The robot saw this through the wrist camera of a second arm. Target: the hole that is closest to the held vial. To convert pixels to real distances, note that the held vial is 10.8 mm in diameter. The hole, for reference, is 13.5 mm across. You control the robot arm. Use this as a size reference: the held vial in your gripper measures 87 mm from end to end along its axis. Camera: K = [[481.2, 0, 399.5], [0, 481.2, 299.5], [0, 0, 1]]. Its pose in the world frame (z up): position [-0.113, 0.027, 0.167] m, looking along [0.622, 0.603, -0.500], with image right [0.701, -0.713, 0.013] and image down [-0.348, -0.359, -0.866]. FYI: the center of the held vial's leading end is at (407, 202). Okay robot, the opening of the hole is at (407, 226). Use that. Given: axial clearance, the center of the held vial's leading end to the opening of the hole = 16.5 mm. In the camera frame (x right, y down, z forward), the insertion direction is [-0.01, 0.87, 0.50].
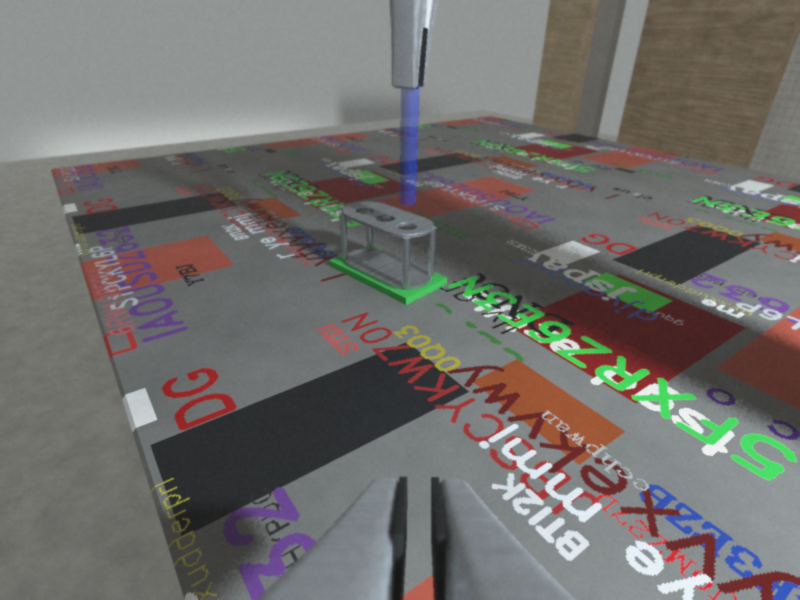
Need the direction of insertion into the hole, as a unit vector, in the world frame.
[0.00, 0.00, -1.00]
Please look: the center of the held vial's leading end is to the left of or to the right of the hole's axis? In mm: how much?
0.0 mm
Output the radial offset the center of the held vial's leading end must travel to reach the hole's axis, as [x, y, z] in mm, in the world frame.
[0.0, 0.0, 0.0]
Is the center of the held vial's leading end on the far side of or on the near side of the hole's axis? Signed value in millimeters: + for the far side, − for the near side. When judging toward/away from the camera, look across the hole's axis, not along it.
0.1
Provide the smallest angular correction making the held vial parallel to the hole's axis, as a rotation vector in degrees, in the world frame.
[0, 0, 0]
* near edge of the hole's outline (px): (407, 229)
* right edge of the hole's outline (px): (416, 226)
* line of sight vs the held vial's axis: 71.2°
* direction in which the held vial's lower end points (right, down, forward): [-0.01, 0.86, 0.50]
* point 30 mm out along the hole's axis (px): (408, 182)
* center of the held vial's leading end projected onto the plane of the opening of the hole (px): (407, 226)
